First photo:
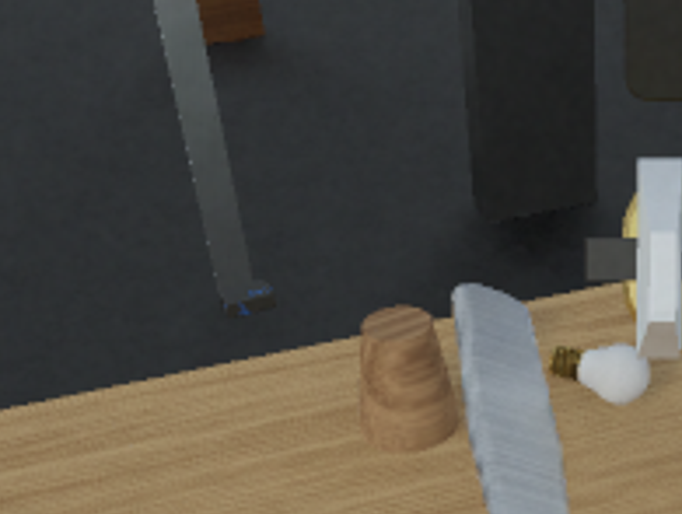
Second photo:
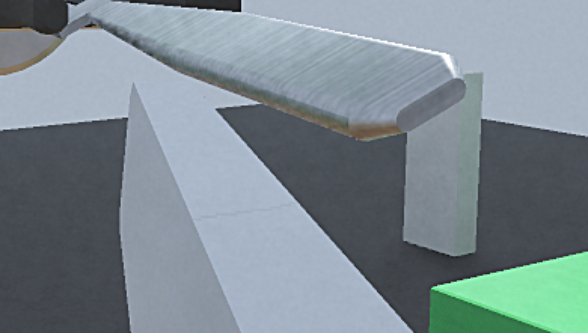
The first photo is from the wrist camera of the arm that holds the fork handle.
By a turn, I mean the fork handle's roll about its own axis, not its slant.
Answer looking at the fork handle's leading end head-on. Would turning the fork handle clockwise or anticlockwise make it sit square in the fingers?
Clockwise

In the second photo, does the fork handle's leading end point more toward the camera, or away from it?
Toward

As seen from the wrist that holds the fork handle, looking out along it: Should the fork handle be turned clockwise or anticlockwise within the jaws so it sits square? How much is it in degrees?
27° anticlockwise
